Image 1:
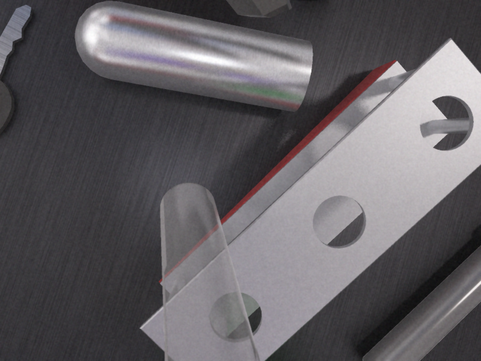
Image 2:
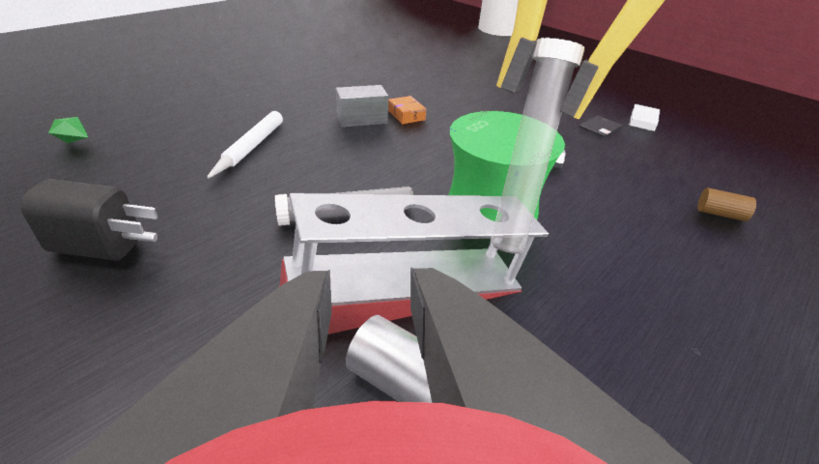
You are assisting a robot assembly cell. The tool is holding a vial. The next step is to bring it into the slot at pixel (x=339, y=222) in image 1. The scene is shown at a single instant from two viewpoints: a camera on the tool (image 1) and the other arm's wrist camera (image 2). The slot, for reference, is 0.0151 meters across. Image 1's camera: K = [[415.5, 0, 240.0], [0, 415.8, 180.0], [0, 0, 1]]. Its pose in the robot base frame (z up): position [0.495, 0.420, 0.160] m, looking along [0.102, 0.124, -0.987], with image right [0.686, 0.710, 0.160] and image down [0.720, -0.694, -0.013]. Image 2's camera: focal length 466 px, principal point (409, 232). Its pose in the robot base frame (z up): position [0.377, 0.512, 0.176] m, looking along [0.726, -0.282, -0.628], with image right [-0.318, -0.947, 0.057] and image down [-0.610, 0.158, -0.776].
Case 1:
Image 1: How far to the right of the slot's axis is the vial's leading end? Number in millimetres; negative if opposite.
-42.0

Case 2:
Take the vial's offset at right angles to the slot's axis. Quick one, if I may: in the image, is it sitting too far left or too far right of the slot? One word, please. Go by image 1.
left

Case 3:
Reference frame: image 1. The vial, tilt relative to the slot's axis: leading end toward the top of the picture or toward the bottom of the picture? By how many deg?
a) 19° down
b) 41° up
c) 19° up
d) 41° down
c

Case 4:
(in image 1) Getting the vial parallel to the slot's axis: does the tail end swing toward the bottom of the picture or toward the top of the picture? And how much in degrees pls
19° up

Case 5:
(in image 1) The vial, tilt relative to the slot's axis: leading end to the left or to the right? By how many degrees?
9° left

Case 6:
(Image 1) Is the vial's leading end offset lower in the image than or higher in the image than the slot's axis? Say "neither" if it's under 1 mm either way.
higher

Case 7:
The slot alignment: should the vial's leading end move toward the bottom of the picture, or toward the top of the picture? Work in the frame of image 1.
down

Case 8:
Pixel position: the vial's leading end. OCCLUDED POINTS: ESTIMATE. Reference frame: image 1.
(187, 205)

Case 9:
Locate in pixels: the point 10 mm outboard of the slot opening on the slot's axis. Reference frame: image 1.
(349, 230)

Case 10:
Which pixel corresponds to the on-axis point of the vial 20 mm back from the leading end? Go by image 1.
(194, 248)

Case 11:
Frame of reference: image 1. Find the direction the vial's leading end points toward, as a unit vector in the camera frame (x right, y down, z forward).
[-0.19, -0.42, 0.89]

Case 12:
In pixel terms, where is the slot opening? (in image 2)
(419, 213)

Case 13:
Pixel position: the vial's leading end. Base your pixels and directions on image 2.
(506, 248)

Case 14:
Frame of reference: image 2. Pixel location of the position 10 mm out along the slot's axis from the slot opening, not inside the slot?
(424, 195)

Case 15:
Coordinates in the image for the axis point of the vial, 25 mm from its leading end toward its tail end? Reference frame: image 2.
(521, 190)

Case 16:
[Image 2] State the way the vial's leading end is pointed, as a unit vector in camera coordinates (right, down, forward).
[-0.20, 0.95, 0.24]

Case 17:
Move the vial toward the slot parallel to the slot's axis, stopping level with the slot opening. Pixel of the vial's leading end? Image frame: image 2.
(502, 258)

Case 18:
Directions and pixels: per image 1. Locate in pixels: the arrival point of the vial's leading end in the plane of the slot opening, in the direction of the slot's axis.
(189, 202)

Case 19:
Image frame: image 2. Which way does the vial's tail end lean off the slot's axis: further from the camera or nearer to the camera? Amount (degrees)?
20° further

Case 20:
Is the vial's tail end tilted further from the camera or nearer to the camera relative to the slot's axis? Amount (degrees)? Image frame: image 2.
20° further

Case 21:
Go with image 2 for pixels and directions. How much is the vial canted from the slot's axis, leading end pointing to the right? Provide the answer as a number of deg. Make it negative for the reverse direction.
+6
